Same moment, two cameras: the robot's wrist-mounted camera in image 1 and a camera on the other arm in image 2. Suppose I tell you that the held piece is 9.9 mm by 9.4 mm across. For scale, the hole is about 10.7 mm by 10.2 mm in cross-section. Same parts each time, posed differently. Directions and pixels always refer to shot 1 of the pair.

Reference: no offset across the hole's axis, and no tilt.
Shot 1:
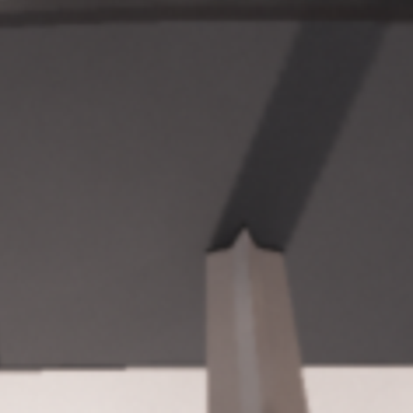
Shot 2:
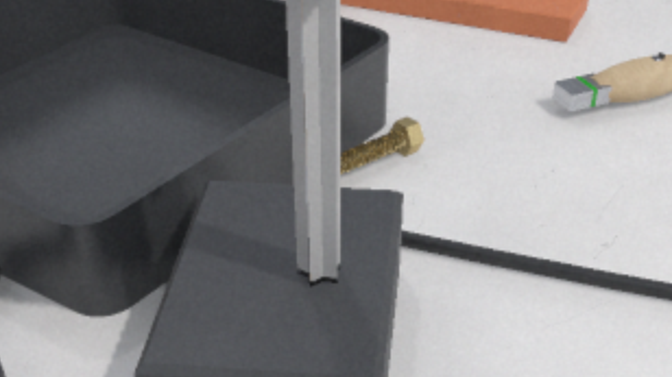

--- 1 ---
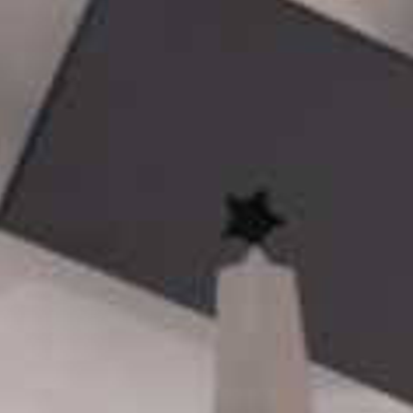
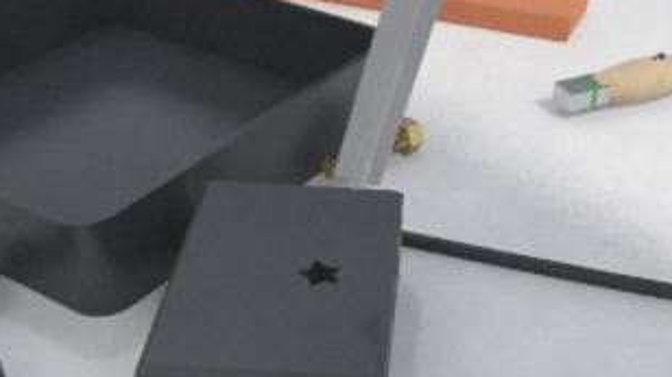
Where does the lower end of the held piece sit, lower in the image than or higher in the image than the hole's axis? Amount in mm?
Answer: lower, 7 mm
